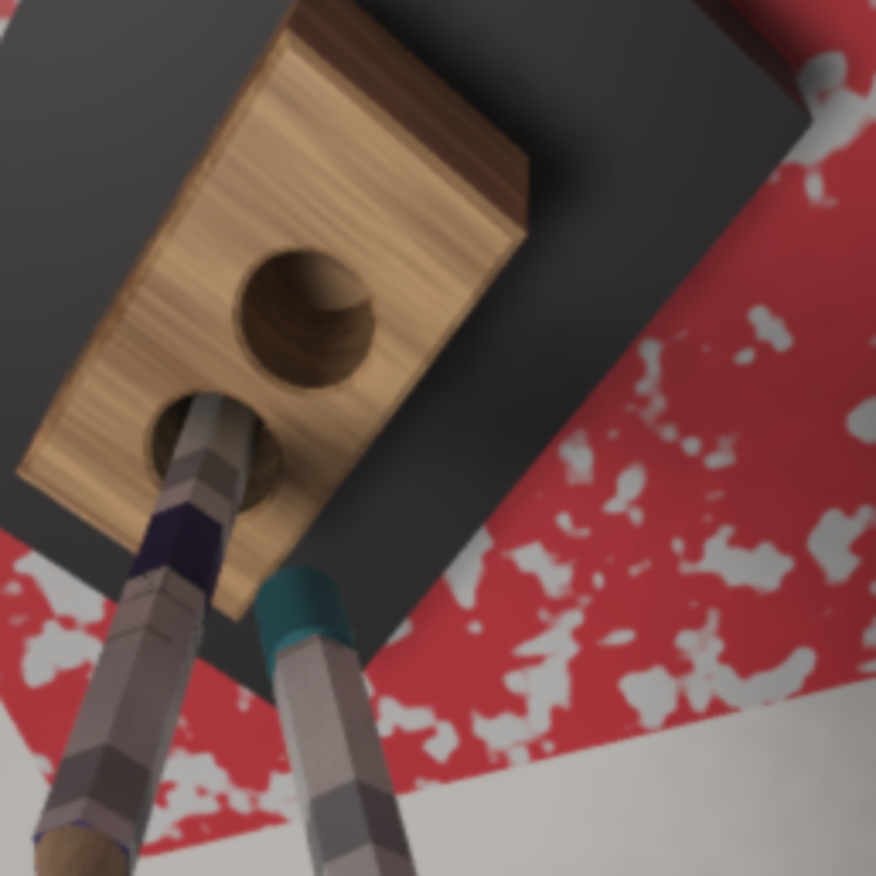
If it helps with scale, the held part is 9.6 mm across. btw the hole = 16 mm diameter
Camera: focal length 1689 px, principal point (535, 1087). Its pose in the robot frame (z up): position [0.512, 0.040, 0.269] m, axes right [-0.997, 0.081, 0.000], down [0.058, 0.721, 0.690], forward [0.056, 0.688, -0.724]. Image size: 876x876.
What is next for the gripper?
Swing the held part's rear end 15.2° to the left and 3.5° toward the viewer, pivoting on its leading end. Shift the held part 6.0 mm to the left and 13.7 mm toward the viewer. Then slide it straight in.

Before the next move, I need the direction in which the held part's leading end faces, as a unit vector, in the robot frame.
[0.22, -0.16, -0.96]

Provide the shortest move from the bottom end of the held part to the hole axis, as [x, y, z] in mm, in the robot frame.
[0.3, -14.9, 0.0]

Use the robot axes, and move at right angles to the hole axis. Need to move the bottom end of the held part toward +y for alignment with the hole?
No

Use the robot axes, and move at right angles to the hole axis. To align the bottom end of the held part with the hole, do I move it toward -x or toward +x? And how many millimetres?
+x, 0.3 mm

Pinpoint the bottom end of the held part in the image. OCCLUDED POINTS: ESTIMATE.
(297, 598)

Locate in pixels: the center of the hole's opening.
(306, 323)

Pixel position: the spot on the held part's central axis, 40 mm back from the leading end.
(359, 850)

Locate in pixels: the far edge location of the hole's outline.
(292, 387)

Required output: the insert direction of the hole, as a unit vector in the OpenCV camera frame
[0.00, -0.69, 0.72]

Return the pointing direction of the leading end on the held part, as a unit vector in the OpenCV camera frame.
[-0.23, -0.76, 0.60]

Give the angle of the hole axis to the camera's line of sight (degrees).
20.5°

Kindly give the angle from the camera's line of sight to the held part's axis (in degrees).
35.5°

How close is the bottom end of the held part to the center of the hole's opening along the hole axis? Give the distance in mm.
39.6 mm

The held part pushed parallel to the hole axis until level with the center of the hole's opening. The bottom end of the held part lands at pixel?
(329, 446)

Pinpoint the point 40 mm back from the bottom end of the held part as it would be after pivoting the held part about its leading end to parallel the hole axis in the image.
(252, 810)
